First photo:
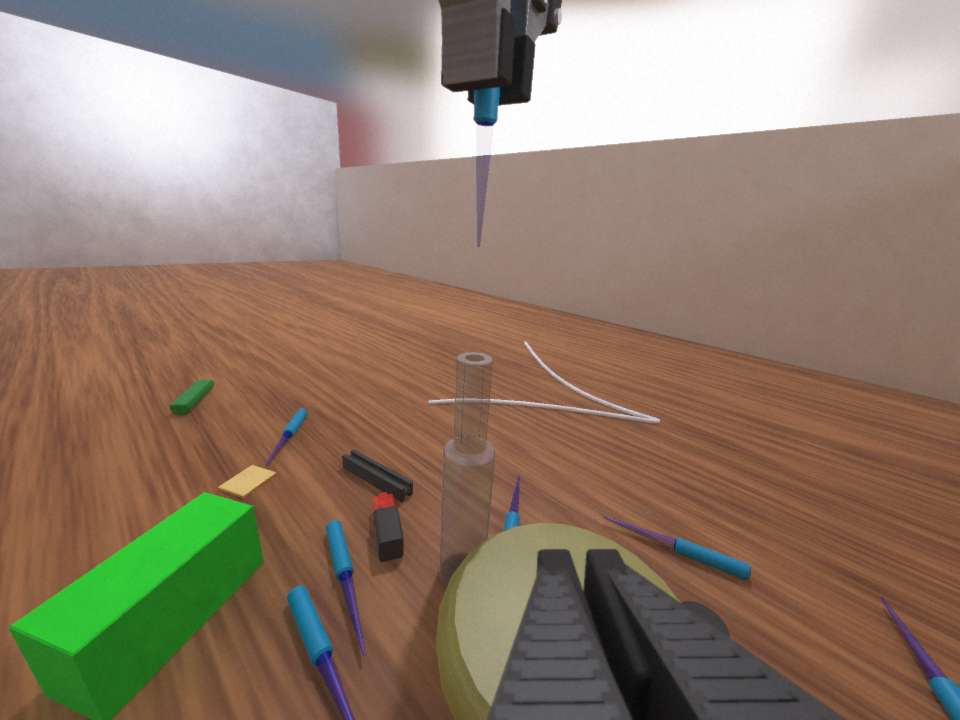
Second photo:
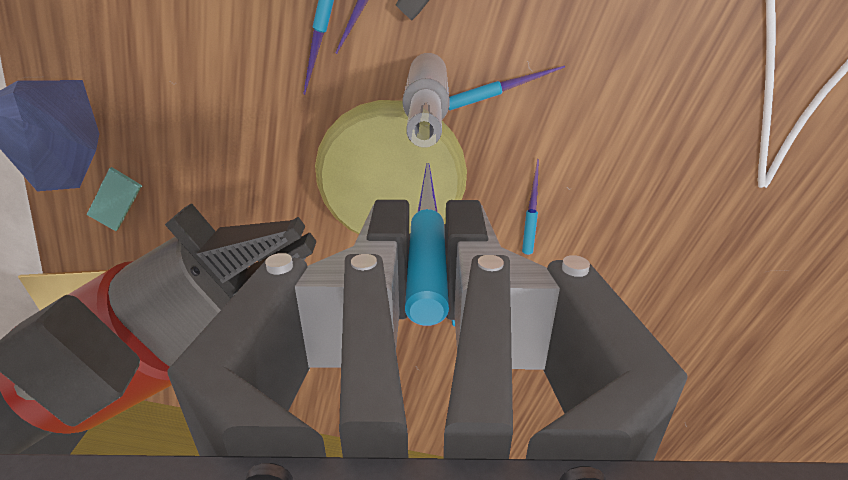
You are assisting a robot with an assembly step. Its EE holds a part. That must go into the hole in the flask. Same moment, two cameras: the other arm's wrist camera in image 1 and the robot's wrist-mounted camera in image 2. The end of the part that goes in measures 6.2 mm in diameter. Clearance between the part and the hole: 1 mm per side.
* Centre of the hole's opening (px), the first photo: (474, 357)
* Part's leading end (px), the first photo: (478, 246)
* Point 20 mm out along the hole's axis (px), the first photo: (477, 311)
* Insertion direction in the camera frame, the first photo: [-0.06, 0.94, 0.35]
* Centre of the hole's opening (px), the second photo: (424, 130)
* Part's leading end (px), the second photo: (427, 164)
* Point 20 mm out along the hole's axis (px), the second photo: (422, 147)
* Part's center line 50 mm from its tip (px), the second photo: (427, 239)
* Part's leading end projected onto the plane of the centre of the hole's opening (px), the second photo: (429, 124)
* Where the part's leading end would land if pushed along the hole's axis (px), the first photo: (472, 355)
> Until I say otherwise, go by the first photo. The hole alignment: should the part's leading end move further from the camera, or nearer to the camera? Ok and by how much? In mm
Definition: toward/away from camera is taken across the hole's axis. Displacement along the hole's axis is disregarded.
Nearer, 3 mm
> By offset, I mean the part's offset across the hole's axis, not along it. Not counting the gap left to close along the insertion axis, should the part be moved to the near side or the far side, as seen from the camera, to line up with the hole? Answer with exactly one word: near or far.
near
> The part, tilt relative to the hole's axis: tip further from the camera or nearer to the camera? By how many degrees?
Nearer, 1 degree
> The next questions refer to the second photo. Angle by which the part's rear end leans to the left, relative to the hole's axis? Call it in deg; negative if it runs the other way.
-1
